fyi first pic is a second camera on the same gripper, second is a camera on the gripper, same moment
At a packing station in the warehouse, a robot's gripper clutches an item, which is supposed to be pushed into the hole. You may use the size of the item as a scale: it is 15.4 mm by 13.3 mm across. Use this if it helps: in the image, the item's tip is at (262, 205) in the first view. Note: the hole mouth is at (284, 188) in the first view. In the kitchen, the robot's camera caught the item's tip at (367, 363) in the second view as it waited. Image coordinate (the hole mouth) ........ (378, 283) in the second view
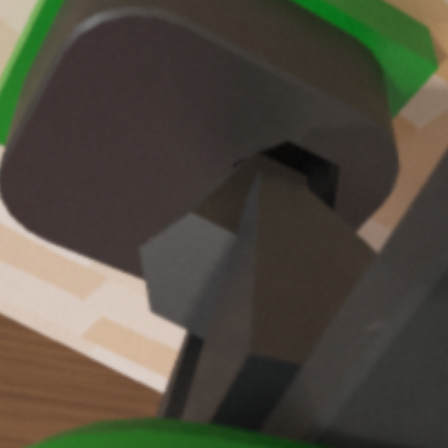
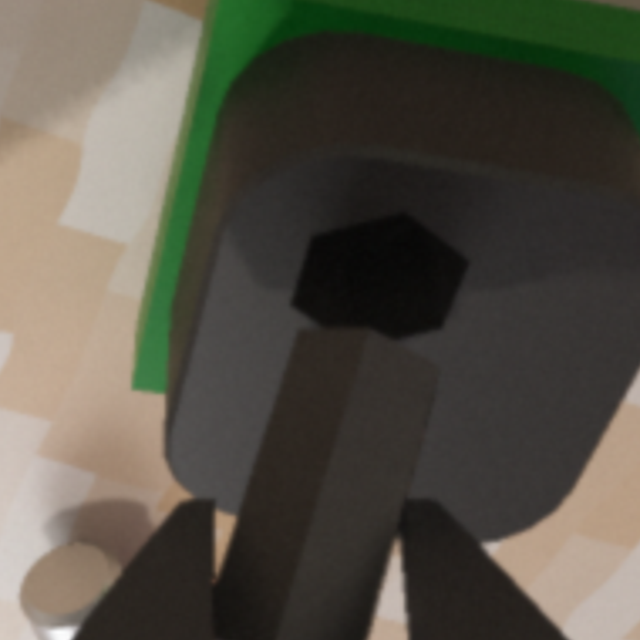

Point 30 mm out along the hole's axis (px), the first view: (291, 347)
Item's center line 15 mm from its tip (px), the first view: (234, 239)
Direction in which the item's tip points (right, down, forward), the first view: [0.25, -0.36, 0.90]
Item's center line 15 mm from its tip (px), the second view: (323, 512)
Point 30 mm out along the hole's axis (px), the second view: (410, 534)
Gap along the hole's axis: 6.7 mm
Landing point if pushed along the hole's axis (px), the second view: (362, 315)
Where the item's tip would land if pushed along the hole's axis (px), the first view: (262, 174)

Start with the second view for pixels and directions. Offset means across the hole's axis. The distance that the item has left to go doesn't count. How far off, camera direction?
3.8 mm too far from the camera.

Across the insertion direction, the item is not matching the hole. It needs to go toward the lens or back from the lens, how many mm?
Toward the lens, 3.8 mm.

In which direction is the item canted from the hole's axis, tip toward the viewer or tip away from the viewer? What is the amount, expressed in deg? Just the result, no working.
21° toward

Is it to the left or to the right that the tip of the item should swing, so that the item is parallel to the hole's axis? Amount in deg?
21° left

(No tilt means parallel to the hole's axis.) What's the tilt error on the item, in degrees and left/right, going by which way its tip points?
21° right

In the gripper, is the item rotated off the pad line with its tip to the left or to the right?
Right

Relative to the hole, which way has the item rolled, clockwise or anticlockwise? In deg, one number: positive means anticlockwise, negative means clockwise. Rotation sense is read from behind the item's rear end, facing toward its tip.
12

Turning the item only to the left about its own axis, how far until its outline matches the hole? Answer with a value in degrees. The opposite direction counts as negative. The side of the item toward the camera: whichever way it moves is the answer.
-12
